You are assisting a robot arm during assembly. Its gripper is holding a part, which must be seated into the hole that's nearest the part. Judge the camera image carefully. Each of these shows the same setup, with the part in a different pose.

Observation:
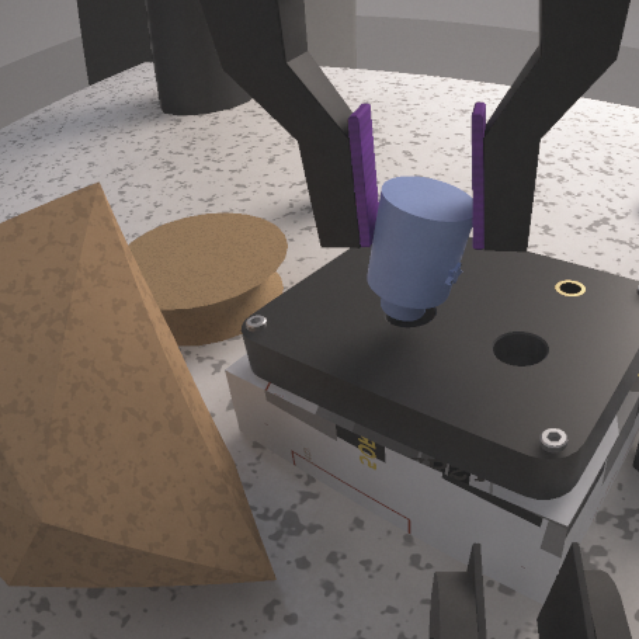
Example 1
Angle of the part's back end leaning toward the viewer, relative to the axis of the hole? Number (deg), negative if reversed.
+3
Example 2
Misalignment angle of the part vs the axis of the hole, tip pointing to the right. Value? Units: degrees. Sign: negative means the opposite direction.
-15
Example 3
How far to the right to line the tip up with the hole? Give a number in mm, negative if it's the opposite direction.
+1.9
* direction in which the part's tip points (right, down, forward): [-0.23, 0.77, 0.59]
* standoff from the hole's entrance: 5.4 mm

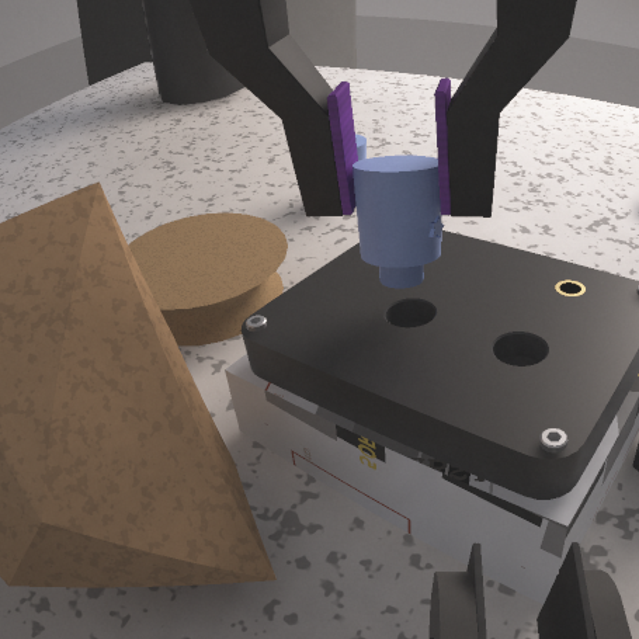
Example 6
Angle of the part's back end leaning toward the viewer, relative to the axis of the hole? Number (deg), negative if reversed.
-9
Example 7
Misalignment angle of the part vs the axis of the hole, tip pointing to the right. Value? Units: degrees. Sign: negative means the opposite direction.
-2
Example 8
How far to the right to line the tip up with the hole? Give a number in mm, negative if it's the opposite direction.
+1.6
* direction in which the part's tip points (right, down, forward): [0.01, 0.90, 0.45]
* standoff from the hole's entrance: 8.0 mm

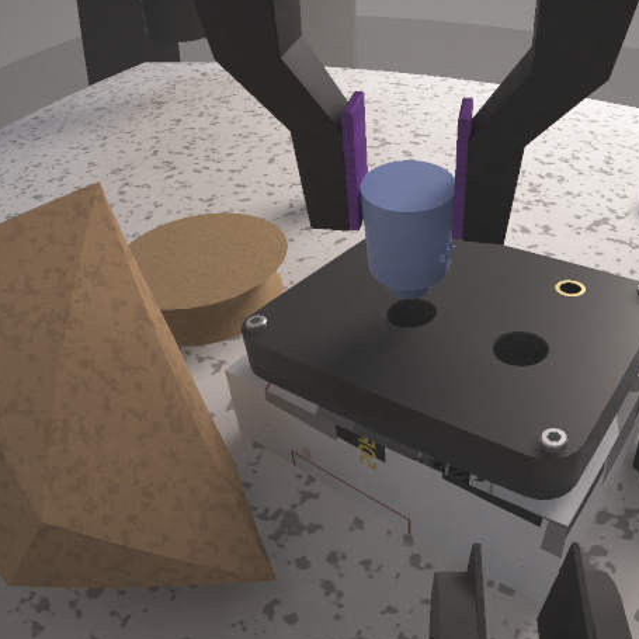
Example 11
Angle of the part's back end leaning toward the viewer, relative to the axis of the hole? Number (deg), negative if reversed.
+11
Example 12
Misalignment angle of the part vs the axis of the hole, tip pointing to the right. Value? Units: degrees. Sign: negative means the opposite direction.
-3
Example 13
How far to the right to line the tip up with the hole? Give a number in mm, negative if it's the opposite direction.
-0.3
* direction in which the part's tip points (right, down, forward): [-0.02, 0.69, 0.73]
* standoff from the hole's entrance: 6.7 mm
